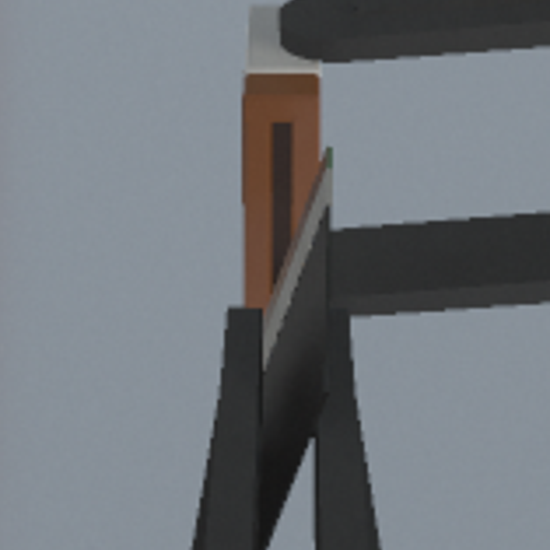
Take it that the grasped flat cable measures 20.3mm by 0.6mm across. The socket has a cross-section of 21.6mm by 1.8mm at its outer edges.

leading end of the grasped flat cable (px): (295, 238)
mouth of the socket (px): (280, 221)
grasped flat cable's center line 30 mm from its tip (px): (283, 470)
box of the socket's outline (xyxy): [271, 123, 290, 314]
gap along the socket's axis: 8 mm
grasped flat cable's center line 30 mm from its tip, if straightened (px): (296, 471)
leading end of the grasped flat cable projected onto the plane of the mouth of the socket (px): (295, 193)

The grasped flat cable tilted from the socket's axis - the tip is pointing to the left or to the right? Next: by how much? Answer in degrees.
right, 2°

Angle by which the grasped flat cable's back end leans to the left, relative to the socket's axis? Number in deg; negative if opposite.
2

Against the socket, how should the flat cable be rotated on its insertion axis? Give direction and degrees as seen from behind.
Anticlockwise 17°

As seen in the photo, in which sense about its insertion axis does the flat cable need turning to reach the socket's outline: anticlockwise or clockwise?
anticlockwise

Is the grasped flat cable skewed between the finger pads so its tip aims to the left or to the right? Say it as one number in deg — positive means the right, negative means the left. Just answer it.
2

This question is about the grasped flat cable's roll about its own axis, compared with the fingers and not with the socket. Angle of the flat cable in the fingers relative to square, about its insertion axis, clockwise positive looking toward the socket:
+17°

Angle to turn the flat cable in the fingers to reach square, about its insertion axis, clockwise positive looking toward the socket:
-17°

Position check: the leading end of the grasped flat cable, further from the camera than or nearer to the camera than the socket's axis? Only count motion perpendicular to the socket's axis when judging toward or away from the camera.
nearer

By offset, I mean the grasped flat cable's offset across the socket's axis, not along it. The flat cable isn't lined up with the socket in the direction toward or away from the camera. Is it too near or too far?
Too near

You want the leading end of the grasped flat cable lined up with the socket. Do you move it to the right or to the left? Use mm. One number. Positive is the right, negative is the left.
-1

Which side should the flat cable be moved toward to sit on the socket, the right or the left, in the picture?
left
